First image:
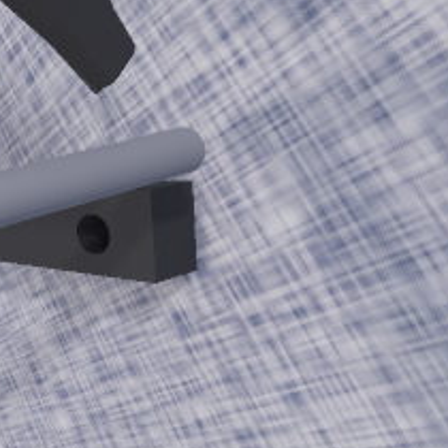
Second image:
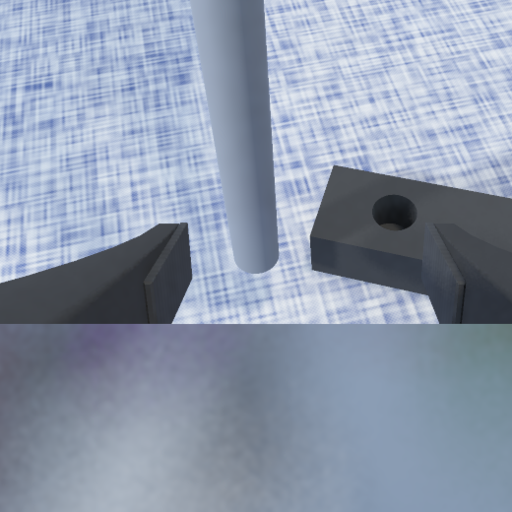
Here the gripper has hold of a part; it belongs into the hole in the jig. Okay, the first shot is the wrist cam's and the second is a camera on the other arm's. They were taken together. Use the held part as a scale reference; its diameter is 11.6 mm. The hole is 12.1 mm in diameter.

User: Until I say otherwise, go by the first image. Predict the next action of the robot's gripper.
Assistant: Tilt the part's rear end 2 deg toward the top of the picture and 2 deg nearer to the camera, pivoting on its leading end. Move the part 16.2 mm toward the bottom of the picture and 35.5 mm further from the camera. Then push it straight in.
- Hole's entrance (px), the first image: [92, 234]
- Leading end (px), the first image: [183, 150]
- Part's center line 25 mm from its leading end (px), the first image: [109, 169]
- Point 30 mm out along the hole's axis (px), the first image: [14, 254]
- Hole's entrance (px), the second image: [394, 212]
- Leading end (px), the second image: [256, 254]
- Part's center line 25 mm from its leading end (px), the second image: [249, 190]
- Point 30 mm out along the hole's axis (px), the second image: [406, 132]
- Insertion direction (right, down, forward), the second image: [0.03, 0.54, 0.84]
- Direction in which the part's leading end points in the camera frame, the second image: [-0.01, 0.57, 0.82]
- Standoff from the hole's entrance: 1.7 mm
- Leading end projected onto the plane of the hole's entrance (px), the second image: [257, 258]
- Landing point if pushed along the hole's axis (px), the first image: [188, 149]
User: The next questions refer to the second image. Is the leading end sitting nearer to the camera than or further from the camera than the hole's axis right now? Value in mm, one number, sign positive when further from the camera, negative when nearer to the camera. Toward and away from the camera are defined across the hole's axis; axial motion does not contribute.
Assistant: -14.1
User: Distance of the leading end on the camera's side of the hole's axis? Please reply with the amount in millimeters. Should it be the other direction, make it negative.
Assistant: 14.1
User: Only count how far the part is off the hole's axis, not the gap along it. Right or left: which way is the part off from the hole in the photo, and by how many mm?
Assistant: Left, 36.4 mm
